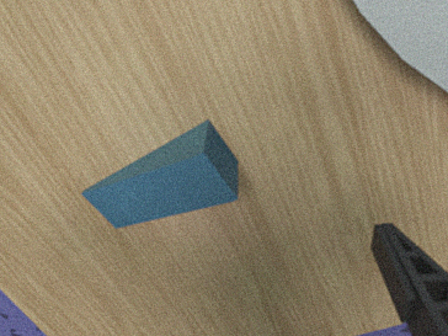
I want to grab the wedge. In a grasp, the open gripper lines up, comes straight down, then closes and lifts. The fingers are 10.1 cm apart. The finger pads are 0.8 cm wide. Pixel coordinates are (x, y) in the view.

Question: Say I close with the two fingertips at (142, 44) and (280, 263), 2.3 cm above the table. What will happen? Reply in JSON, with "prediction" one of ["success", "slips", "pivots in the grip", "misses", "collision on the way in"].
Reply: {"prediction": "success"}
